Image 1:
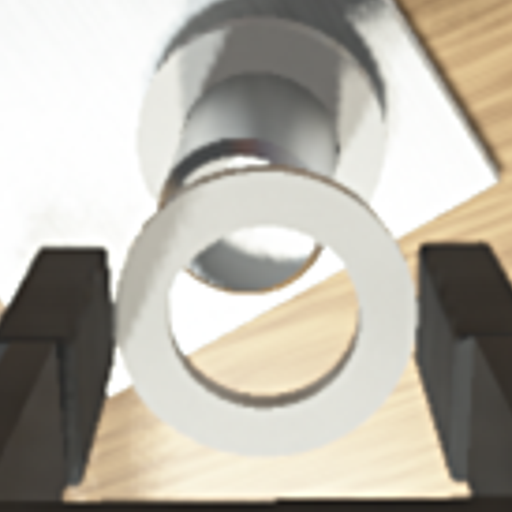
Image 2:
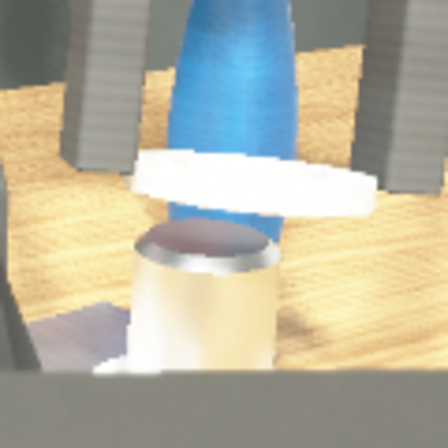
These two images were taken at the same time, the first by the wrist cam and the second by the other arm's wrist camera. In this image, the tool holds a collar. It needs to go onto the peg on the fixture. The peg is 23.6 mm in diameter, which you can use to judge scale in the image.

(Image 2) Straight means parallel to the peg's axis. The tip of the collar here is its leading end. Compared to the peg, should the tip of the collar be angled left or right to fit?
Right.

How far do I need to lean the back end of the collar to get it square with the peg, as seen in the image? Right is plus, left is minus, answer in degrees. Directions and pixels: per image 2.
-2°

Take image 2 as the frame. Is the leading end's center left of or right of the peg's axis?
Right

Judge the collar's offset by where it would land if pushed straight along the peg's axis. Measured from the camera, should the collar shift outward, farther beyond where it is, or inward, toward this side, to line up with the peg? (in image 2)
Outward

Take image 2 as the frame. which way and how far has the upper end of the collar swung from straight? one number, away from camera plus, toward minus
+10°

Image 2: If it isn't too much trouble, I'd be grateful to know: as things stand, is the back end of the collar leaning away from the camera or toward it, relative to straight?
Away
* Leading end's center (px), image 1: (264, 308)
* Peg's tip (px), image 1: (242, 226)
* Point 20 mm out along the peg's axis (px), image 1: (226, 296)
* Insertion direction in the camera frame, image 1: [0.08, -0.50, 0.86]
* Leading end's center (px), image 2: (246, 196)
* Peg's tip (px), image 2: (207, 237)
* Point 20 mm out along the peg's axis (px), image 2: (215, 117)
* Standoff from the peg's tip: 9 mm
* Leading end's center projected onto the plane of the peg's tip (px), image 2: (242, 251)
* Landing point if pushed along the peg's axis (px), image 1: (269, 276)

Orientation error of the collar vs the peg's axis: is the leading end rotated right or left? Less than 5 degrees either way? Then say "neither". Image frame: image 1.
neither
